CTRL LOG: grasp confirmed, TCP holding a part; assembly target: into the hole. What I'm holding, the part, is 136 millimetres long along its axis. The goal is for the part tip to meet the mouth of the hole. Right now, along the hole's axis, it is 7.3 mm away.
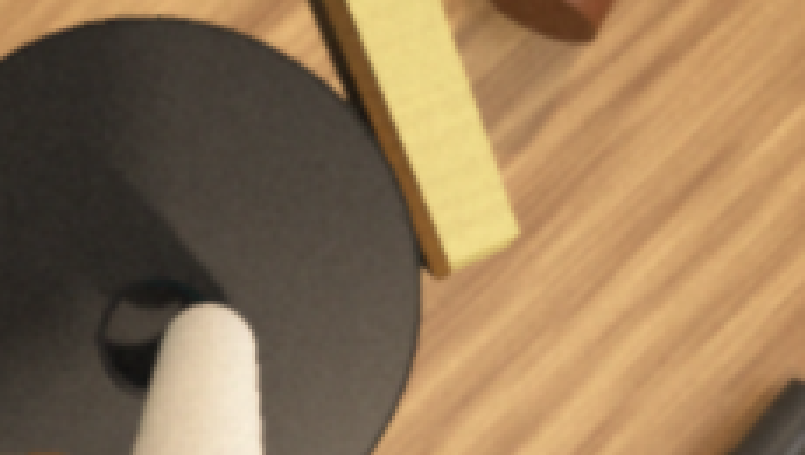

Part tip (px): [208, 352]
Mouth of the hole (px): [158, 340]
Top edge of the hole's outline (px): [158, 287]
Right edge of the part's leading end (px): [255, 352]
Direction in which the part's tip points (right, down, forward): [0.02, -0.25, 0.97]
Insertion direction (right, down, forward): [-0.05, -0.26, 0.97]
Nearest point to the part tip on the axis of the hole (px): [161, 349]
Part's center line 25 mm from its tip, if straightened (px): [225, 388]
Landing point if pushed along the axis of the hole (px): [204, 343]
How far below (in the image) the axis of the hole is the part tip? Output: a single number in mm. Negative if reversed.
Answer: 0.2
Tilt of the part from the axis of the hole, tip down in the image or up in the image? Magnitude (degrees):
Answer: 0 degrees
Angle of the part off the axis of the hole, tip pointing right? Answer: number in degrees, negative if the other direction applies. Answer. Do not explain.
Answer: 4
